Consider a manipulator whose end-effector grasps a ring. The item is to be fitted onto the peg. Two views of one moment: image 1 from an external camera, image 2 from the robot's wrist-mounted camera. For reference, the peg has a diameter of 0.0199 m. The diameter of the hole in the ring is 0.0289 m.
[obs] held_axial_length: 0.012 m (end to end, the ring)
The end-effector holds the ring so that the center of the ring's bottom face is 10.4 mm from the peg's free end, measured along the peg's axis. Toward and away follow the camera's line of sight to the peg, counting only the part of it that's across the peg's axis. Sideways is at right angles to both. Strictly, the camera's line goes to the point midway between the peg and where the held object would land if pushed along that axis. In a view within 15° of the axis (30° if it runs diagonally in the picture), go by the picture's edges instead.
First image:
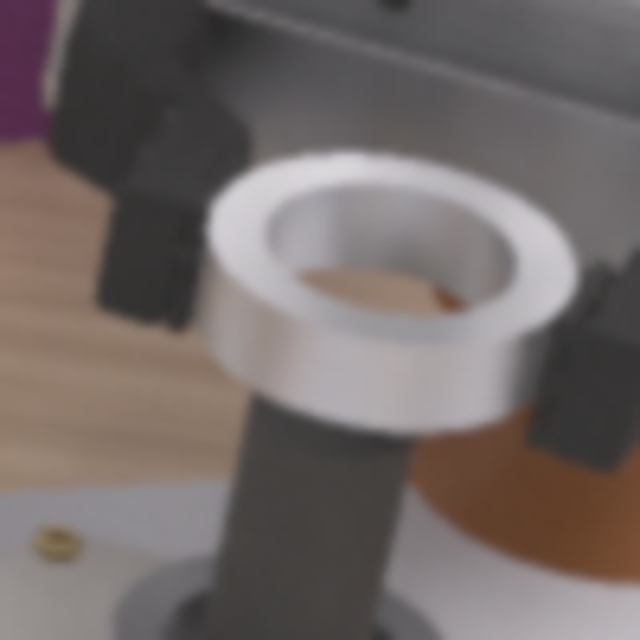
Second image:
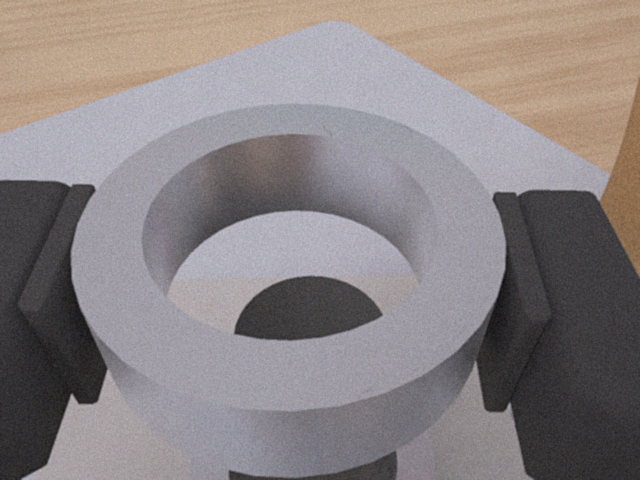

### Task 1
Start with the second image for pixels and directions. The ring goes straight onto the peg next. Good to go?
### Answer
Yes. It's lined up and straight, so slide it straight on.
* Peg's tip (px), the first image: [335, 411]
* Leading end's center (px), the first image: [372, 333]
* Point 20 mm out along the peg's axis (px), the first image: [365, 271]
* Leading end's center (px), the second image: [294, 297]
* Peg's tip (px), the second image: [311, 333]
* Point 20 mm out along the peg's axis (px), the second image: [309, 220]
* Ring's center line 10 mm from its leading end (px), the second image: [292, 234]
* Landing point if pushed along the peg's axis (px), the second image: [297, 350]
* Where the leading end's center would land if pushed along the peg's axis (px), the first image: [355, 405]
